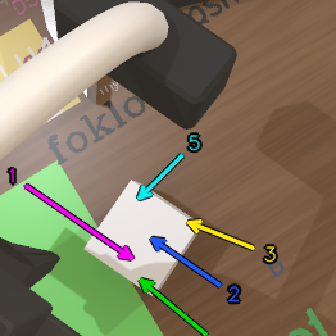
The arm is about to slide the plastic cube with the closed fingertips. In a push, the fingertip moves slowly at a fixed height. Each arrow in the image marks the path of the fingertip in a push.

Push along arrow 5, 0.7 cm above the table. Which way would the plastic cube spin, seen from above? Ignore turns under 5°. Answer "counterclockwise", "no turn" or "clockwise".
counterclockwise
